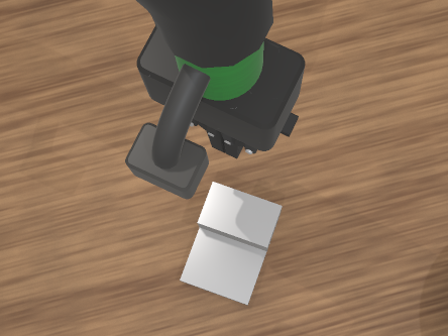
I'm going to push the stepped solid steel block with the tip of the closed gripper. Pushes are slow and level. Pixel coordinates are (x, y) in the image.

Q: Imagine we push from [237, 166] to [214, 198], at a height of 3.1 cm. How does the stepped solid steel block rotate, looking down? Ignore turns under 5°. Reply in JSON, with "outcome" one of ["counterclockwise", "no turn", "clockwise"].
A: {"outcome": "counterclockwise"}
